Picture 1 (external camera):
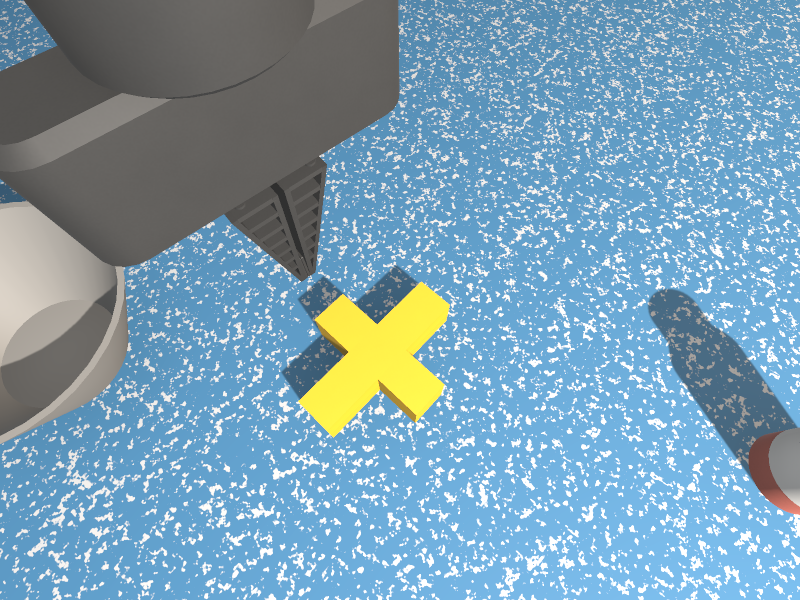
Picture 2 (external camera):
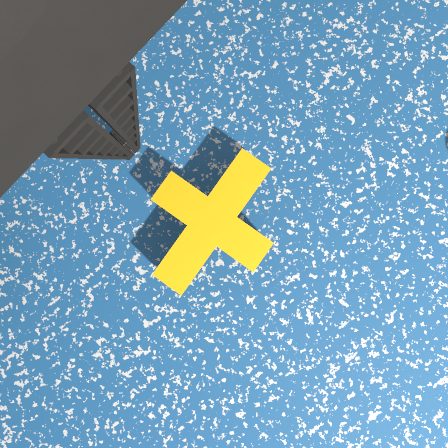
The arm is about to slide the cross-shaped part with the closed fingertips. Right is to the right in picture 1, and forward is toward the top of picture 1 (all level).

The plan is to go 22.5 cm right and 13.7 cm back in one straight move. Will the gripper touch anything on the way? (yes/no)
yes
